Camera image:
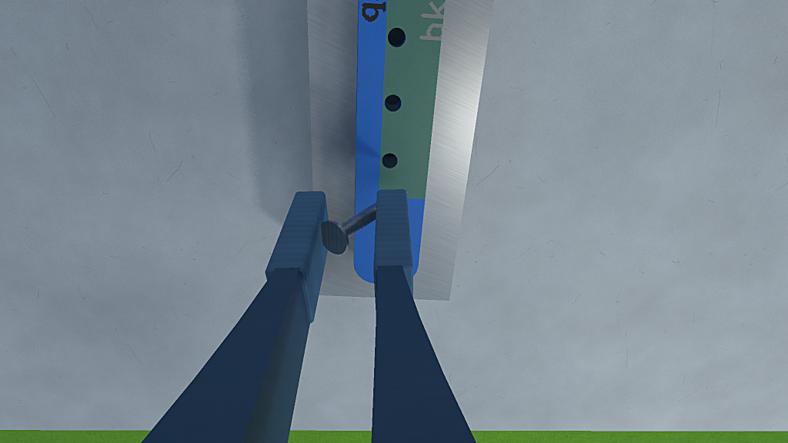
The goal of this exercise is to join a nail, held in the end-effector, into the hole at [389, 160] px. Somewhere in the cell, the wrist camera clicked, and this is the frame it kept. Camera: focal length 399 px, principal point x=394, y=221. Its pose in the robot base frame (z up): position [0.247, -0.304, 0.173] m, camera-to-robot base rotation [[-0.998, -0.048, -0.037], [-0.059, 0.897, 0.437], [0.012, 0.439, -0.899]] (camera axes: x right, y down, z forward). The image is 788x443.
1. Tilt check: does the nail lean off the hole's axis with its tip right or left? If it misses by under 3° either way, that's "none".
Right

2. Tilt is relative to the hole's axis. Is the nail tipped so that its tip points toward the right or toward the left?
Its tip points toward the right.

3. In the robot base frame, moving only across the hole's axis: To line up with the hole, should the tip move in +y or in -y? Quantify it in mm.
-y, 8 mm

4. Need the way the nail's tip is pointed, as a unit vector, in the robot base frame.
[-0.56, -0.05, -0.83]

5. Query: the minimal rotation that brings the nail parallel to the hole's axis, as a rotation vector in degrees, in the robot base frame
[3, -34, 0]

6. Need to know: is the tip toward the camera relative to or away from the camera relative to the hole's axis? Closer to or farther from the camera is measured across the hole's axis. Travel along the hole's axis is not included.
Away

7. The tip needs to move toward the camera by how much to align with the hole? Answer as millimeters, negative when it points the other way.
9

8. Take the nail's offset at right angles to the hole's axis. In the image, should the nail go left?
Yes

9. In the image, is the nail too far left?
No
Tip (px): x=407, y=191
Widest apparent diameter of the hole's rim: 16 px
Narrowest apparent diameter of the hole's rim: 15 px
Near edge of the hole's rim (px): x=389, y=153
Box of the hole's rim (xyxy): [381, 153, 397, 168]
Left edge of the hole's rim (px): x=381, y=161
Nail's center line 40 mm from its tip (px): x=336, y=235
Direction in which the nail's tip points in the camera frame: [0.55, -0.38, 0.74]
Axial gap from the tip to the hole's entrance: 10 mm
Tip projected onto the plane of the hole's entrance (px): x=406, y=181
